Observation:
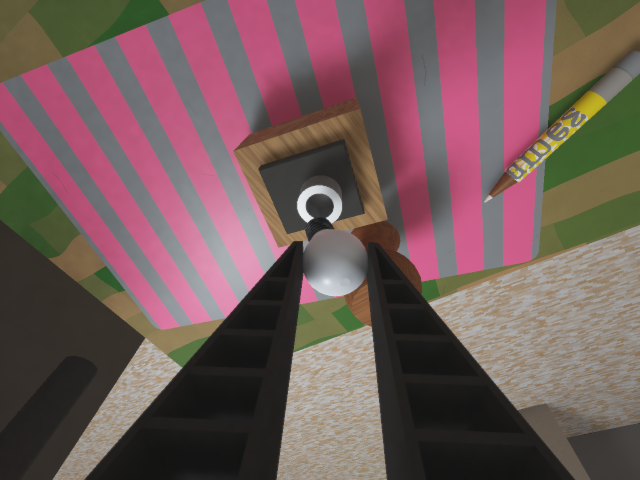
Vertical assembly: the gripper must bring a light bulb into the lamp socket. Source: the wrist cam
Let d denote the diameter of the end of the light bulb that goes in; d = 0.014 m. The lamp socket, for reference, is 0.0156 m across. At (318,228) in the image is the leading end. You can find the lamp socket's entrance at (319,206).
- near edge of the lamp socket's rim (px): (321,193)
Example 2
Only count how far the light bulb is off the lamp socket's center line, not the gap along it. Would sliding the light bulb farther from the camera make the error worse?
Yes
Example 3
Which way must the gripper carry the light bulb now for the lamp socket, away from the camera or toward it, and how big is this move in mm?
Toward the camera, 3.1 mm.
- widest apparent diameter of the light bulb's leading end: 27 px
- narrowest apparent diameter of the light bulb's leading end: 23 px
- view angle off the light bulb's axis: 31 degrees
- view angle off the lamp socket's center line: 26 degrees
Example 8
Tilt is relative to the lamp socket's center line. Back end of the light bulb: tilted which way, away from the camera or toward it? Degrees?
Toward the camera, 3°
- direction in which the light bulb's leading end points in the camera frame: [-0.23, -0.50, 0.84]
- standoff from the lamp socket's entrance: 18.6 mm
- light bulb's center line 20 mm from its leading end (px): (328,249)
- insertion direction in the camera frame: [0.05, -0.53, 0.85]
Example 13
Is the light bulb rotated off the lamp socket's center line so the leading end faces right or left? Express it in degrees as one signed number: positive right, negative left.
-16
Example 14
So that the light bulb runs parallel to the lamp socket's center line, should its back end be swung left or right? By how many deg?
16 degrees left
